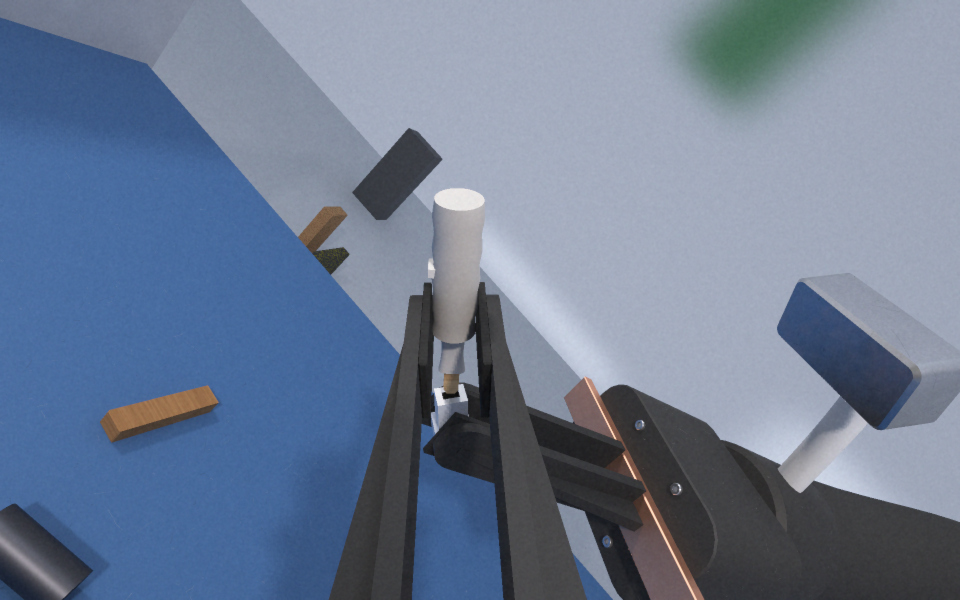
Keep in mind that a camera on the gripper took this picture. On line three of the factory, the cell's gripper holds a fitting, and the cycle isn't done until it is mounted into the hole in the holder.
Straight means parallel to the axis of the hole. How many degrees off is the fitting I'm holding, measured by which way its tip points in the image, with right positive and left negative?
-2°
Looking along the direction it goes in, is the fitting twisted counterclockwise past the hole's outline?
No.
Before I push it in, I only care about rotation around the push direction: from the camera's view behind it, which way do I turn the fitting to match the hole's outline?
Counterclockwise
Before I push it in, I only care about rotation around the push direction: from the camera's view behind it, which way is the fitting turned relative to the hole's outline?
Clockwise
